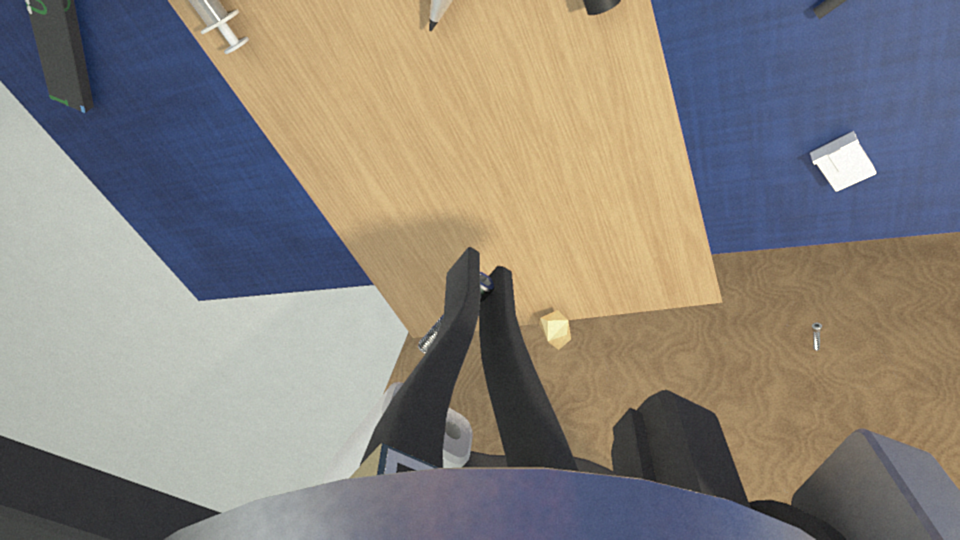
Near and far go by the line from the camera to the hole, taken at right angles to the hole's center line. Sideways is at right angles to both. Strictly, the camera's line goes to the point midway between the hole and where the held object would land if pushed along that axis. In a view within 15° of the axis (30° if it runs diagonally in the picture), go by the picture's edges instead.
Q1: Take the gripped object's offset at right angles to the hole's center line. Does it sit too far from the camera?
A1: Yes.

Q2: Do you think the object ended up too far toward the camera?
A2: No

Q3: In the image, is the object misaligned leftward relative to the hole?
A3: Yes

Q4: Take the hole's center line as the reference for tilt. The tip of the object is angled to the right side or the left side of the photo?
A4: It is angled to the left side.

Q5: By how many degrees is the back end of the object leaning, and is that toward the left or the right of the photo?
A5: 2°, toward the right.

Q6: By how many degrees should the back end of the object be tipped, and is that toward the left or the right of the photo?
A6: 2°, toward the left.
